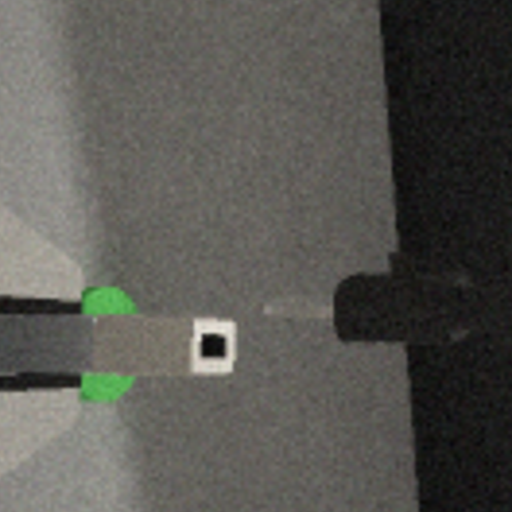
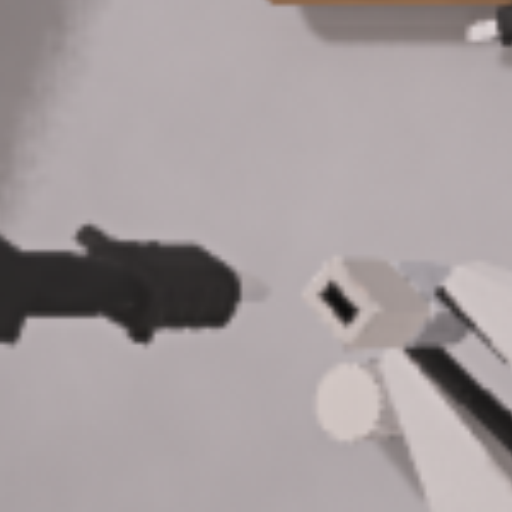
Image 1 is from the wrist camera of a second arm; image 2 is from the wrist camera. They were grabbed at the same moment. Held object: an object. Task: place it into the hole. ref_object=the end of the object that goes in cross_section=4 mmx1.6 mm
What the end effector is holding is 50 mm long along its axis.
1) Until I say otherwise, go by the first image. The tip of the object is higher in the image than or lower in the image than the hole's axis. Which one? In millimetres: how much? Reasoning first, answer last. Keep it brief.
Tip at (269, 306), hole at (214, 346)
Gap along the axis ≈ 2.2 mm
Pushed straight in, it lands at (250, 306)
Its miss has a component of 40.0 px up in the image
Scale that way ≈ 9.73 px/mm
Offset = 40.0 / 9.73 = 4.1 mm
Answer: higher, 4.1 mm
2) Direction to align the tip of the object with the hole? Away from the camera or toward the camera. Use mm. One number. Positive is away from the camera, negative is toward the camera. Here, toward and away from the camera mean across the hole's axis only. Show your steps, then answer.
The first image: tip at (269, 306), hole at (214, 346)
The second image: tip at (261, 286), hole at (339, 303)
Let g be the gap along the axis, d the offset away from the first image's camera, and s the offset downward in the first image
s ≈ -4.1 mm
In the first image it looks 5.5 mm out along the axis: 0.86 g + 0.51 d + 0.01 s = 5.5
In the second image it looks -1.8 mm across the axis (down is positive): -0.68 d - 0.73 s = -1.8
Solving: g = 2.3 mm, d = 7.0 mm
Answer: -7.0
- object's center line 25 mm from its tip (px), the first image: (497, 308)
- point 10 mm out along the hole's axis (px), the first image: (307, 347)
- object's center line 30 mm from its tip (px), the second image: (38, 283)
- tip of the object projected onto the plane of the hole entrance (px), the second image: (275, 286)
